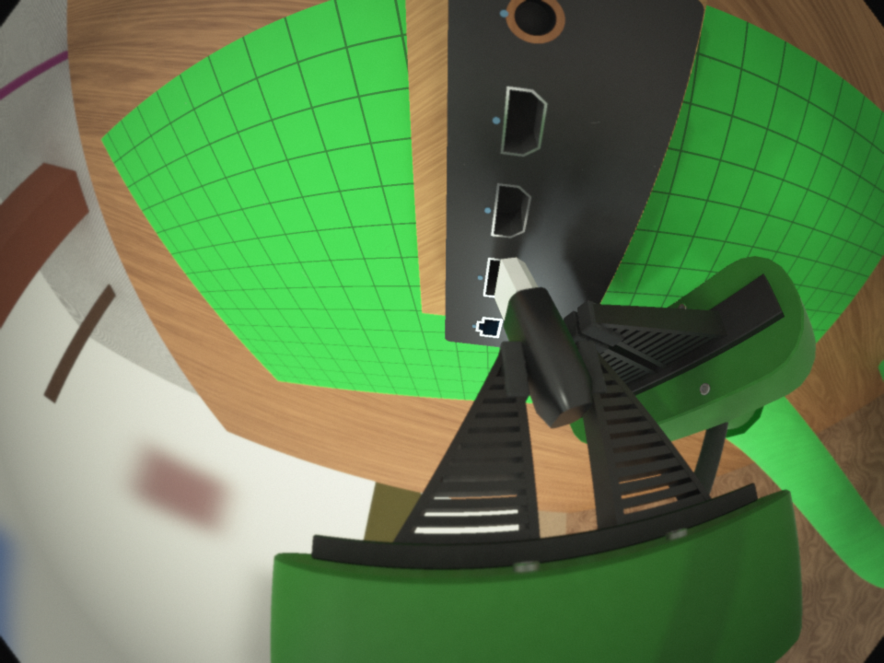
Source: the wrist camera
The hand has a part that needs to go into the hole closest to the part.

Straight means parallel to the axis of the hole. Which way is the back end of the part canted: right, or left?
It's canted right.
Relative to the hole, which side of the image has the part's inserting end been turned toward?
Left
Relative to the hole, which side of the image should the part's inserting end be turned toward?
Right
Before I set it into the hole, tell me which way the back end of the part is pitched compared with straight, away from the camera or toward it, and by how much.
Away from the camera by 3°
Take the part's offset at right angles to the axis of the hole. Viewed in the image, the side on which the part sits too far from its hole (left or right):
Right
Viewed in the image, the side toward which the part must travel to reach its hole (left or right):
Left
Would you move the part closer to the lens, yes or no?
No
